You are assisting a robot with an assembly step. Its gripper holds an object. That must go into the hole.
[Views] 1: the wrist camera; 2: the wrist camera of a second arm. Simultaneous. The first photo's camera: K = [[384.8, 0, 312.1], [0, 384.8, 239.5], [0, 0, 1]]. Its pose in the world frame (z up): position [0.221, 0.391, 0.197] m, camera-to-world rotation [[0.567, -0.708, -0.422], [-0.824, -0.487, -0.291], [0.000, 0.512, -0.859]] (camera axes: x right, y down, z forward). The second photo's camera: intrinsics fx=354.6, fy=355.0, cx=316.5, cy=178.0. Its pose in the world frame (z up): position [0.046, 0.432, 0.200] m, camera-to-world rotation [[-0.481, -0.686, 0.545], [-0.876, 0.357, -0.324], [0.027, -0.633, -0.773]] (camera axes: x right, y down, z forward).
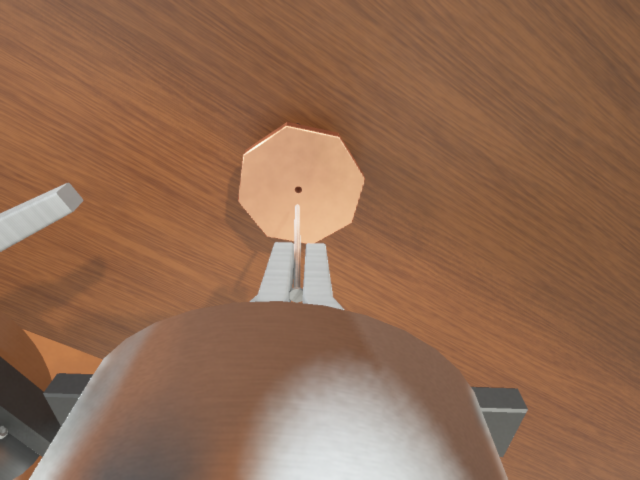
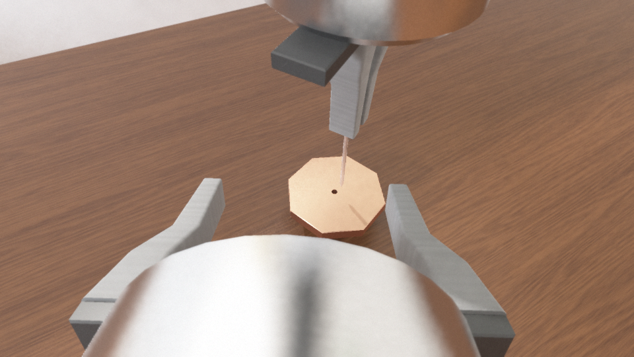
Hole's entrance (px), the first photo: [298, 189]
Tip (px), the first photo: [297, 204]
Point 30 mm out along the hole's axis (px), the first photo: [296, 218]
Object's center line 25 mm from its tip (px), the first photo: [297, 228]
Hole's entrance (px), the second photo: [334, 191]
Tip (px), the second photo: [341, 186]
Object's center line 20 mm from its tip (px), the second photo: [343, 163]
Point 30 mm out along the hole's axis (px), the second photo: [338, 159]
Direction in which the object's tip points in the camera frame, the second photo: [-0.01, 0.66, 0.75]
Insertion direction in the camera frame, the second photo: [-0.03, 0.63, 0.77]
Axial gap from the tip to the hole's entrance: 7.7 mm
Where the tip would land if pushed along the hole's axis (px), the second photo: [340, 194]
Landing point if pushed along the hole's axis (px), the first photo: [298, 197]
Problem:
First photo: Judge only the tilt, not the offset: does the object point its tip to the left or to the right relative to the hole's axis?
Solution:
Left
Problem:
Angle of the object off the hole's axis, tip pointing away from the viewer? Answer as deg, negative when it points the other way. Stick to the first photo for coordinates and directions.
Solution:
1.9
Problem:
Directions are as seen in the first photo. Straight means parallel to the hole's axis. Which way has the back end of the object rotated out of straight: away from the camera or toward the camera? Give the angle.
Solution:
Toward the camera, 1.9°
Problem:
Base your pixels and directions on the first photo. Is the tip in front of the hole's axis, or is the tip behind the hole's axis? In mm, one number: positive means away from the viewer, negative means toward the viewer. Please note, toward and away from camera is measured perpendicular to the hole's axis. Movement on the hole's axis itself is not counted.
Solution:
4.1
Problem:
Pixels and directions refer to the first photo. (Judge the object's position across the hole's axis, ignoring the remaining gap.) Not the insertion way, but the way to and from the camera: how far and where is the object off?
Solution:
4.1 mm too far from the camera
